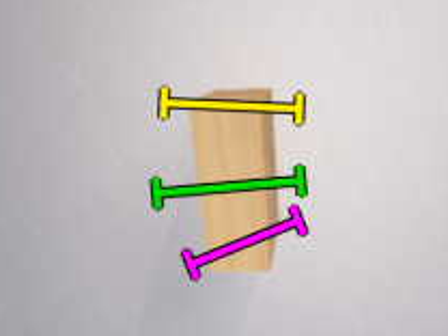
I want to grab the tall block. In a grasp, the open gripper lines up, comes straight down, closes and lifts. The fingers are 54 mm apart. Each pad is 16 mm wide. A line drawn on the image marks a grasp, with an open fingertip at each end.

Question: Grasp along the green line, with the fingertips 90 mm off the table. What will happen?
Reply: The fingers miss it, and close on air.
